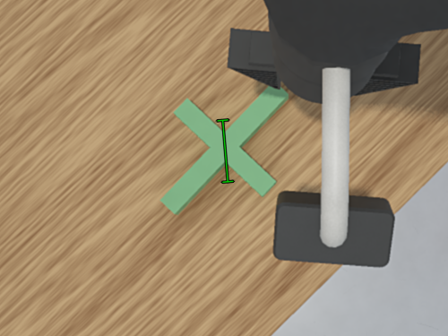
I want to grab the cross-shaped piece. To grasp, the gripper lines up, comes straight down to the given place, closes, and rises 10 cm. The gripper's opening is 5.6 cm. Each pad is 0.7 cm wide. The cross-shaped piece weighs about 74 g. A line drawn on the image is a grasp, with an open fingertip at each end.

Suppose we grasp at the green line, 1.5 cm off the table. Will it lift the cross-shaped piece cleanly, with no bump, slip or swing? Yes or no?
Yes
